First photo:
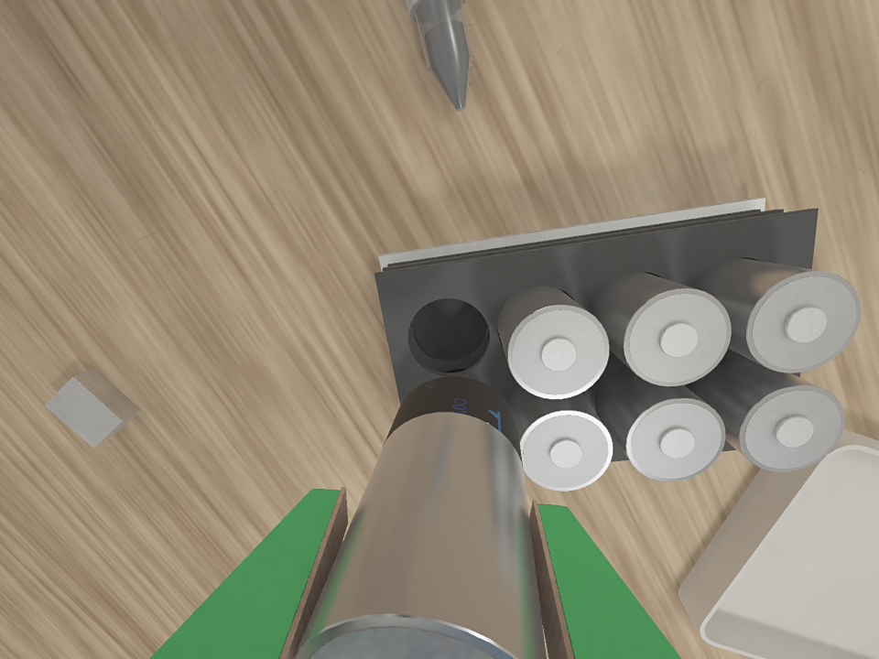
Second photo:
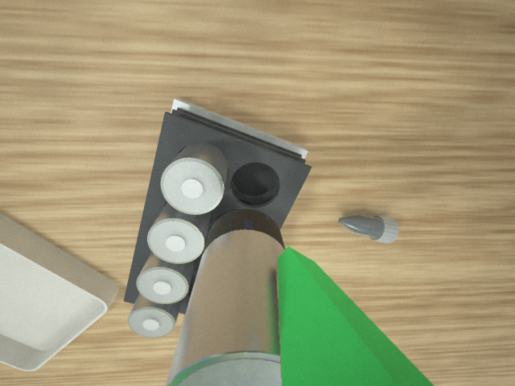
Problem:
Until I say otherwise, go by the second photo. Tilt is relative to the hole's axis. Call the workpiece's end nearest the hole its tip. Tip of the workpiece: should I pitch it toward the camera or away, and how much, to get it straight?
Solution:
Toward, 4°
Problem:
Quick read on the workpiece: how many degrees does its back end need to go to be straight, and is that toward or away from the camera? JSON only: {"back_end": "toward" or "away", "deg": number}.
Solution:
{"back_end": "away", "deg": 4}
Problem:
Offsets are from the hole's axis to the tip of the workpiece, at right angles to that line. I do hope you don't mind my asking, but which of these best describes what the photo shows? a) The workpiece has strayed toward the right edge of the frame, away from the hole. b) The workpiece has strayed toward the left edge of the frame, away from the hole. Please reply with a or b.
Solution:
b
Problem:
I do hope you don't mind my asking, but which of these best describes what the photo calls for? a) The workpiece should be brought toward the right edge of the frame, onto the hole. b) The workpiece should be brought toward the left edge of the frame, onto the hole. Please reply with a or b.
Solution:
a
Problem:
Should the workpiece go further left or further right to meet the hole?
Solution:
right
